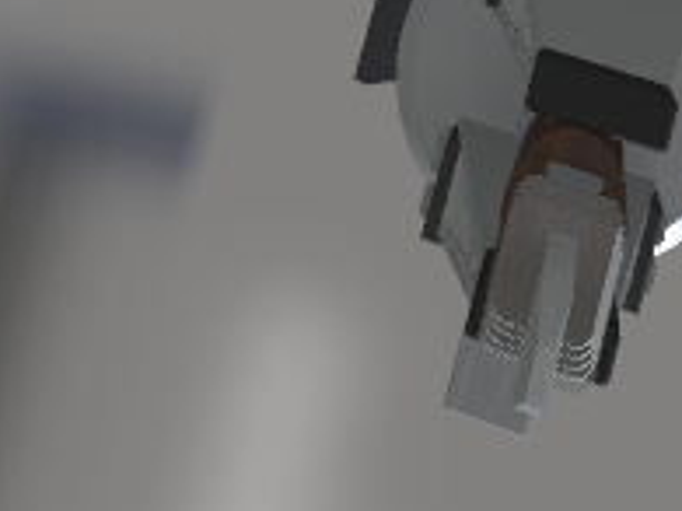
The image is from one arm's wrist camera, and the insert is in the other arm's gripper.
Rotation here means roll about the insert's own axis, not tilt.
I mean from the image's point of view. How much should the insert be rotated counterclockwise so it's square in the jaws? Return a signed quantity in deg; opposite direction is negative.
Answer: -1
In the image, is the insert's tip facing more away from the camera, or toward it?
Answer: toward
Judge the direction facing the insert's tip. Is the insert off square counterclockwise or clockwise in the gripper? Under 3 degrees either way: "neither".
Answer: neither
